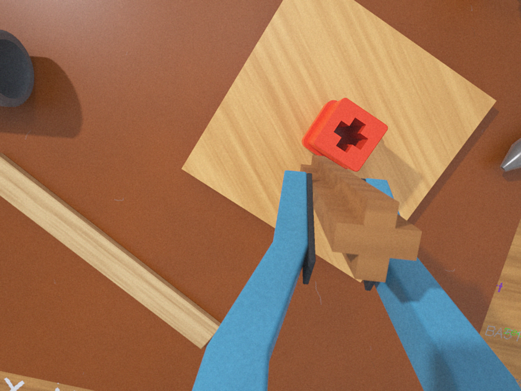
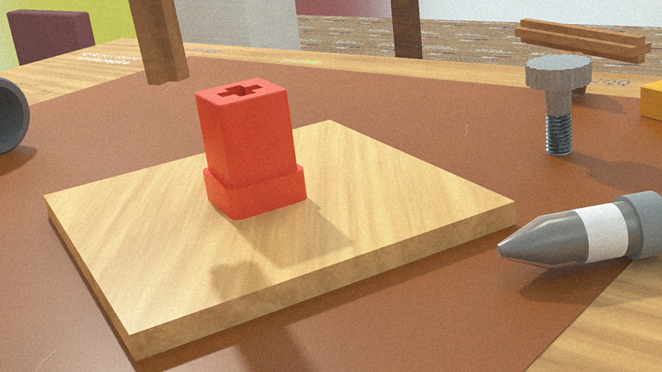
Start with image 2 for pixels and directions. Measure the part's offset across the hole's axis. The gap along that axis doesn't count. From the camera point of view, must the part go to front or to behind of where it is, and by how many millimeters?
To behind, 1.7 mm
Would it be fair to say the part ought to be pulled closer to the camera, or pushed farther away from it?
pushed
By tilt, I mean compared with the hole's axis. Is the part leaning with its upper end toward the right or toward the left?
Its upper end is leaning toward the left.
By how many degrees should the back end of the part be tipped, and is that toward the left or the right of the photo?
2°, toward the right.
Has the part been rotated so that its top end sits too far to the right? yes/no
no
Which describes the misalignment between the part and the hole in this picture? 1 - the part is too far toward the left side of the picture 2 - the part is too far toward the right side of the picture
1
